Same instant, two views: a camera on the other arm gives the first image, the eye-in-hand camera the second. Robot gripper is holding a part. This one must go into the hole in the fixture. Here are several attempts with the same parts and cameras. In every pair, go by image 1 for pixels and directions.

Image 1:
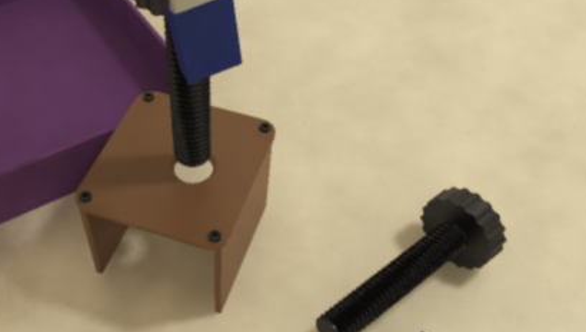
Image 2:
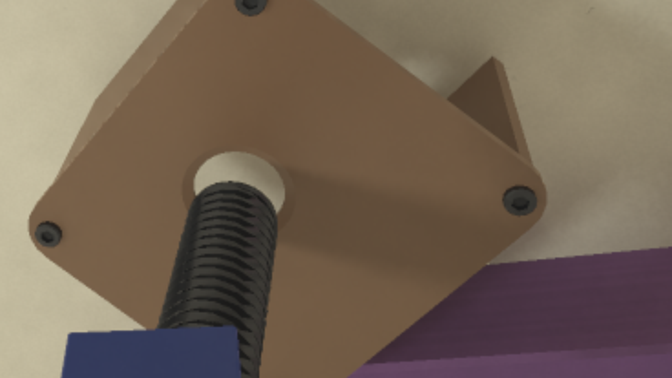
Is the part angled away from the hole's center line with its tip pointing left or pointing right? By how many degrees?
0 deg
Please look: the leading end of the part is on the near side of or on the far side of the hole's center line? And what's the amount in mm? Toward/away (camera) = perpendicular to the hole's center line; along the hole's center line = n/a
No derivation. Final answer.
0.0 mm

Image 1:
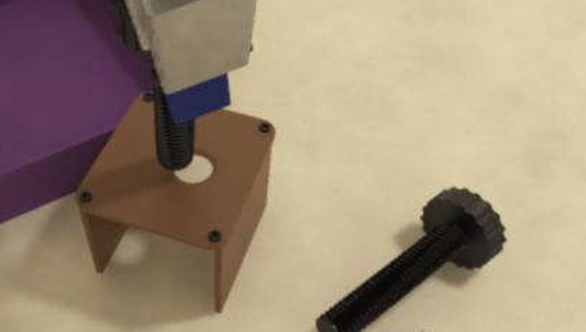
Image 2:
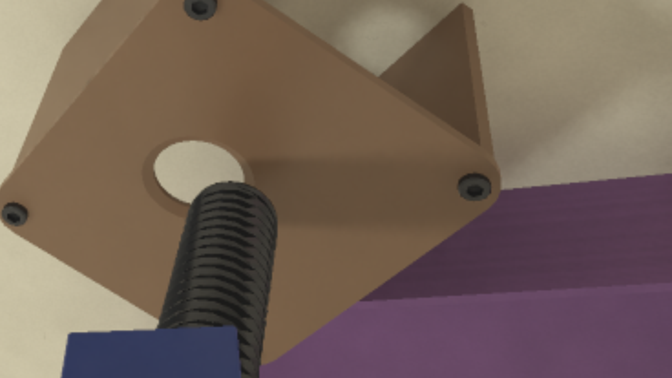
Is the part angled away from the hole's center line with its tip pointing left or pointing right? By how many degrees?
left, 2 deg
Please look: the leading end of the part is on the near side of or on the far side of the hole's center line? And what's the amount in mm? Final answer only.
near side, 0.7 mm

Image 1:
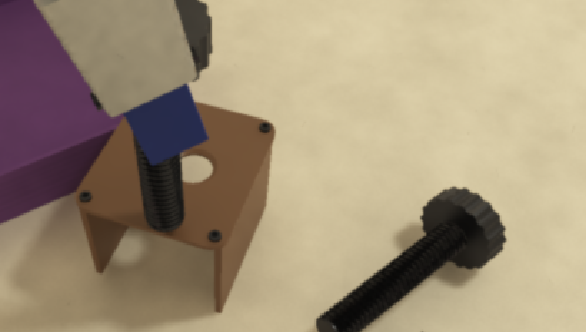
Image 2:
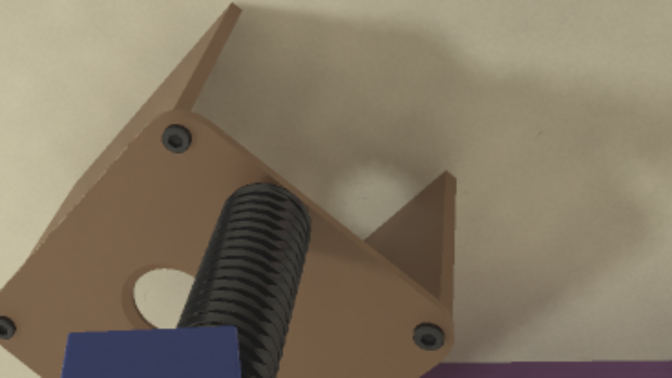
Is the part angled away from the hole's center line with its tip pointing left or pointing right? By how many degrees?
0 deg
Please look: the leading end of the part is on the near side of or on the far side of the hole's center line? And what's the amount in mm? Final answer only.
near side, 29.9 mm

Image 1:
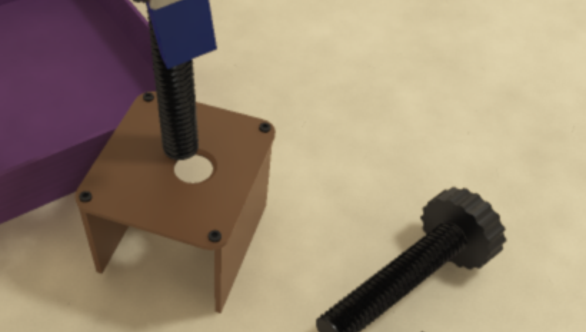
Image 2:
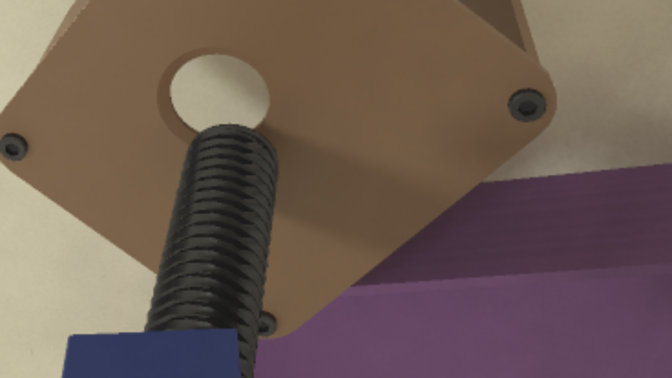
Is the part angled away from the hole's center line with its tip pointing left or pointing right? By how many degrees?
right, 1 deg
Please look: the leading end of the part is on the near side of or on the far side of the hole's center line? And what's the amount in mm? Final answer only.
far side, 9.7 mm

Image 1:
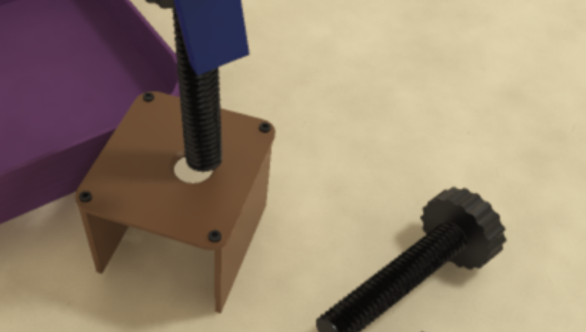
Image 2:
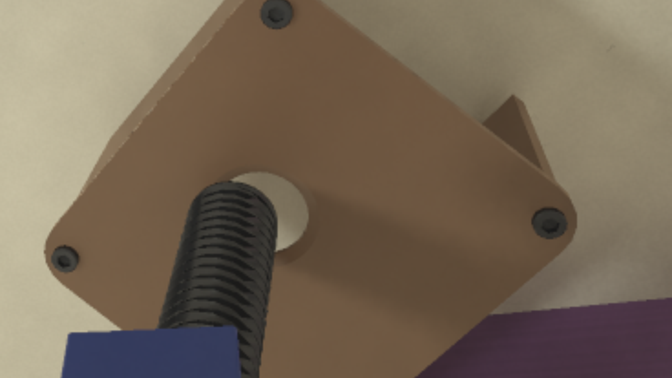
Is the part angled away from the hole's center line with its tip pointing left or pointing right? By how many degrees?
right, 1 deg
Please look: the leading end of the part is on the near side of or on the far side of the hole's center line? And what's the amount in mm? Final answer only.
near side, 0.6 mm
